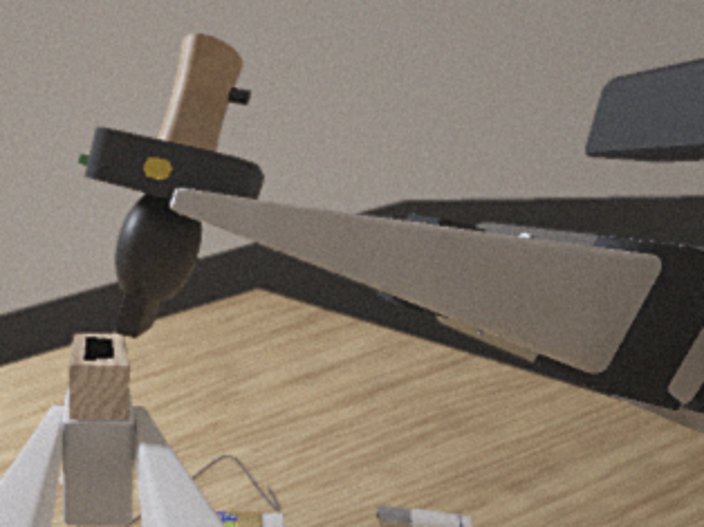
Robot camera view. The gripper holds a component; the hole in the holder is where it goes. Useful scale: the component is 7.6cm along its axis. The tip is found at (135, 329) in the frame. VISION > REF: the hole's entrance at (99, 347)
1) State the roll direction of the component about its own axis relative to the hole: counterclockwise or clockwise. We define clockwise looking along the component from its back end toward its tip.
clockwise

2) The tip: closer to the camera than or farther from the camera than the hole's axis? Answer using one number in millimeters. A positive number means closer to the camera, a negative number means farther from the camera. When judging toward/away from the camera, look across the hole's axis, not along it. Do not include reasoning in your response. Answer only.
-17.1

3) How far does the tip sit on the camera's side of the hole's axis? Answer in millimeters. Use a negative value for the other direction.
-17.1

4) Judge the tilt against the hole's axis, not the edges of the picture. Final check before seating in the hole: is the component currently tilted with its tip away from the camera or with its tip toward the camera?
It is tilted with its tip 4° away from the camera.

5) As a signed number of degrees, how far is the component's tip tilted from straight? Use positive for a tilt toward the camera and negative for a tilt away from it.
-4°

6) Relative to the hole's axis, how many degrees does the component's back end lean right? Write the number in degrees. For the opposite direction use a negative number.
14

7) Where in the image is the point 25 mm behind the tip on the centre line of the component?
(158, 247)

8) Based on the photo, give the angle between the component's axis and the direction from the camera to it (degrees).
74

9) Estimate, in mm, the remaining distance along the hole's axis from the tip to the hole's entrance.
1.0 mm

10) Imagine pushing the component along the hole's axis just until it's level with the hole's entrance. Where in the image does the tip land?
(135, 332)

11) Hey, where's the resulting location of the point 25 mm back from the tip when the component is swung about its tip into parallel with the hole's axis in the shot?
(137, 244)
